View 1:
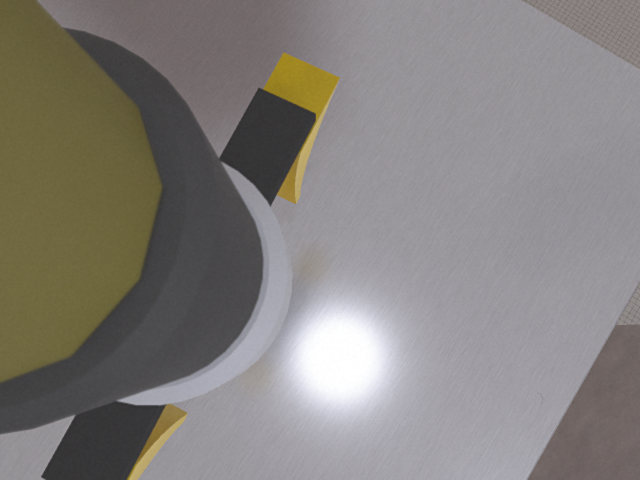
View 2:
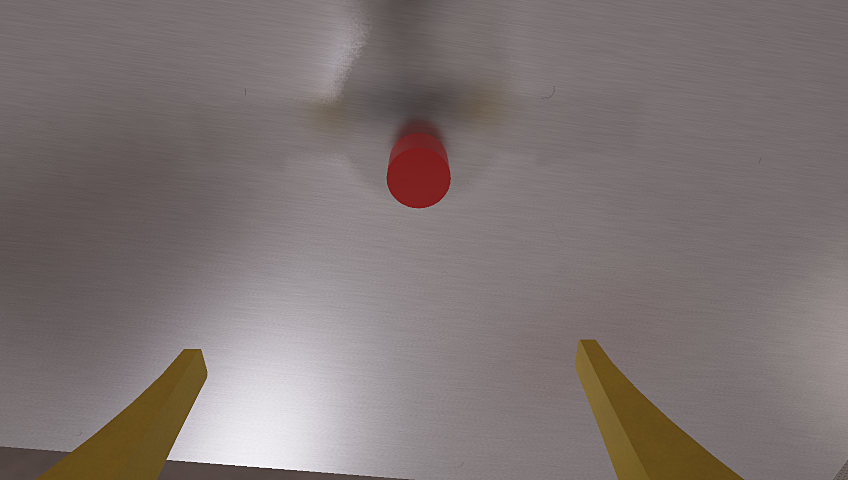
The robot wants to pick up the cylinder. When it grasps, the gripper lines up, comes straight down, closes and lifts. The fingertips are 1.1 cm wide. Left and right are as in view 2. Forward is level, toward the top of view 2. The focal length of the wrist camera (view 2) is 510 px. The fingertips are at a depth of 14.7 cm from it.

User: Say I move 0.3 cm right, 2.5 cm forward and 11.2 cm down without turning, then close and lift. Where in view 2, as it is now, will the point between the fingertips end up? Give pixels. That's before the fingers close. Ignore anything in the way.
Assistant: (407, 154)

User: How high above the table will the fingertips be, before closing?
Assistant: 1.6 cm

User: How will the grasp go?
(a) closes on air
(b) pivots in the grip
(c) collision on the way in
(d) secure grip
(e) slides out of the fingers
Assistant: d

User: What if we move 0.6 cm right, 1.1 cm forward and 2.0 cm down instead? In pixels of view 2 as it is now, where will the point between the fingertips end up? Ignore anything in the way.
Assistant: (412, 285)

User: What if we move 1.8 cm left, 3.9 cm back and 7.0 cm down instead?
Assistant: (359, 321)

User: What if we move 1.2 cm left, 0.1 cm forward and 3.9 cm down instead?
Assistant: (361, 281)

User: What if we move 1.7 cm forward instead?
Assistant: (388, 307)

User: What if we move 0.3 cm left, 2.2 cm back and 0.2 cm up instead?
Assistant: (382, 418)

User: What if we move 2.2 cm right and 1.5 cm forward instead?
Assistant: (467, 311)

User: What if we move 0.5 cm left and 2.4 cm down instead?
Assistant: (378, 308)

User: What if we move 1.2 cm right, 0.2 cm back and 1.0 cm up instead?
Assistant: (433, 386)
